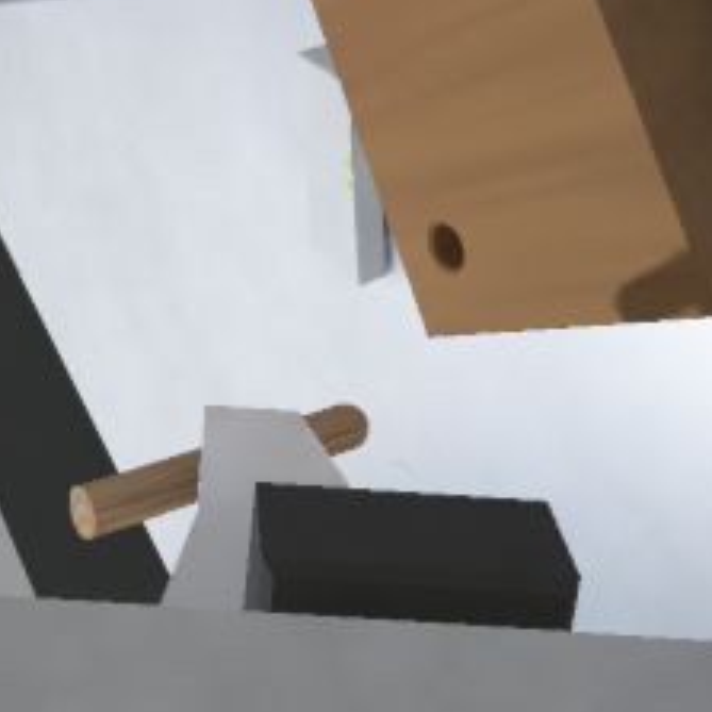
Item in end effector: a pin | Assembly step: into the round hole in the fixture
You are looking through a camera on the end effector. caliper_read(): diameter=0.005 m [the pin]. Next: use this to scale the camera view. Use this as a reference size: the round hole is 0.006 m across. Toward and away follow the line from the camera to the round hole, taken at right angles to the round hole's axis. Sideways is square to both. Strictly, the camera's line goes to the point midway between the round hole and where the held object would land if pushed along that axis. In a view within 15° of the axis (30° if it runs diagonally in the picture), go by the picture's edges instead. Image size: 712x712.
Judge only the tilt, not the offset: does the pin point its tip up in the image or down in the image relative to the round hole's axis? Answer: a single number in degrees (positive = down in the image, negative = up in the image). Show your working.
Tip at (363, 421)
30 mm back along its center line: (135, 495)
If it were straight, that would be at (131, 530)
The difference has a component of 32.0 px up in the image
At about 10.46 px/mm, that's 32.0 / 10.46 = 3.1 mm
Its rear end leans asin(3.1 / 30) = 6° that way, so its tip points down in the image
So: 6
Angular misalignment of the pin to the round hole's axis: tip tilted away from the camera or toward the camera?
Away
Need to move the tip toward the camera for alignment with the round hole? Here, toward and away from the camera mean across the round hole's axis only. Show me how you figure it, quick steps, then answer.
Tip at (363, 421), round hole at (445, 247)
Gap along the axis ≈ 24.0 mm
Pushed straight in, it lands at (518, 347)
Its miss has a component of 22.5 px toward the camera
Scale that way ≈ 4.8 px/mm
Offset = 22.5 / 4.8 = 4.7 mm
So: No
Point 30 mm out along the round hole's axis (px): (251, 326)
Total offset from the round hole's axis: 15.2 mm
